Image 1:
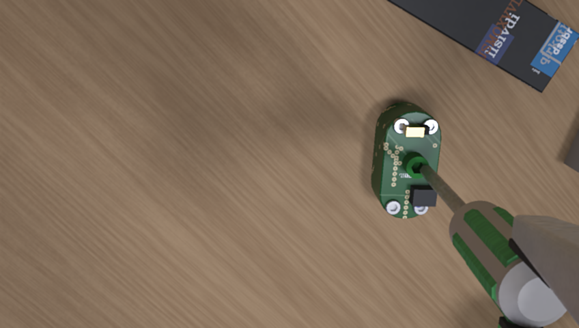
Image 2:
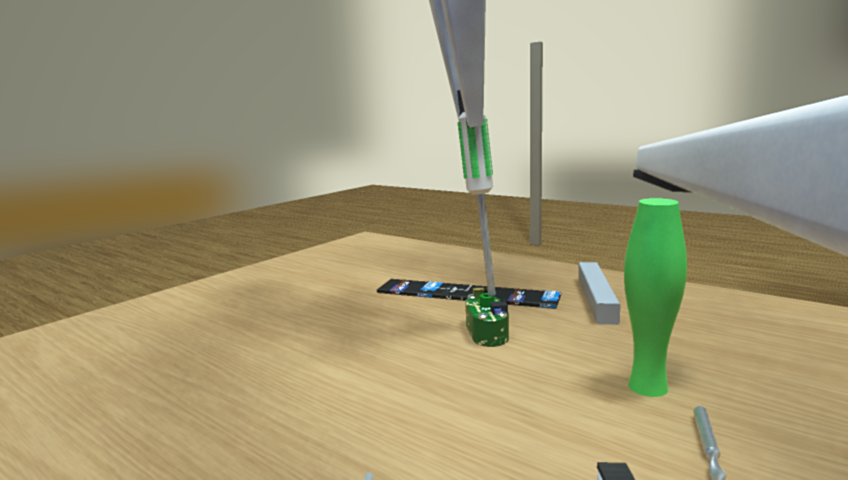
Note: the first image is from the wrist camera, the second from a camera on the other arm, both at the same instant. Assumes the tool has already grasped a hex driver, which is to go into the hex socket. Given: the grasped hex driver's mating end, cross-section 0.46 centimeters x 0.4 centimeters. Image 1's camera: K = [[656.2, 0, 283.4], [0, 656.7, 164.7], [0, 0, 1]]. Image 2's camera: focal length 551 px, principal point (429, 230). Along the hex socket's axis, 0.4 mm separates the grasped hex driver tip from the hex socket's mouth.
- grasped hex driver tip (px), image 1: (425, 170)
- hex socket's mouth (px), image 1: (417, 167)
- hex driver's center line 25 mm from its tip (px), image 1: (441, 188)
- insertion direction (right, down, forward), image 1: [-0.08, -0.31, 0.95]
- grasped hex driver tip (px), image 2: (491, 295)
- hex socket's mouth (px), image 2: (486, 295)
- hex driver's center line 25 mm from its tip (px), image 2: (487, 255)
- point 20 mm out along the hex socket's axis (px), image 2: (486, 264)
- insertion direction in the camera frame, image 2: [0.04, 0.97, 0.23]
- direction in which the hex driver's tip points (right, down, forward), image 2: [0.13, 0.98, 0.16]
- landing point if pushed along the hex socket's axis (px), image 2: (491, 295)
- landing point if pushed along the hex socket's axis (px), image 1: (425, 170)

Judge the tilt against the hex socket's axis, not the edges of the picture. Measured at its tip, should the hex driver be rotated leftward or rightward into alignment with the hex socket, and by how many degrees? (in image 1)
Leftward, 4°

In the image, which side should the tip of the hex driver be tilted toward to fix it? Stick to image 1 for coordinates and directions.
Left

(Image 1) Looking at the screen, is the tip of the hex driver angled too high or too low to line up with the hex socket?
Too low

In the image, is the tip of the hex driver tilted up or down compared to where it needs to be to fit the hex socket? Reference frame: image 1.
down

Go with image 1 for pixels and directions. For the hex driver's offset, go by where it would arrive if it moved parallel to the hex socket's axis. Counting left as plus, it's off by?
-2.9 mm

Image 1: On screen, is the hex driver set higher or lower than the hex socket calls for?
lower

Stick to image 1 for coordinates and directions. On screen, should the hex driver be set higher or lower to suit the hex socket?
higher

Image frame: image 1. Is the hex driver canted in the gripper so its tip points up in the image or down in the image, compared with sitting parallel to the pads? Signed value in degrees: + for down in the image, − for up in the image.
0

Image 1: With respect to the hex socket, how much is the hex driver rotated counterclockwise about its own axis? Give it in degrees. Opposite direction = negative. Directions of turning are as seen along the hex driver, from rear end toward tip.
0

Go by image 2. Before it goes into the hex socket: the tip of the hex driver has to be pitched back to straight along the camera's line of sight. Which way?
Away from the lens

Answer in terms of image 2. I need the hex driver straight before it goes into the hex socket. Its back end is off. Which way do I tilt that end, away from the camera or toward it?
Toward the camera.
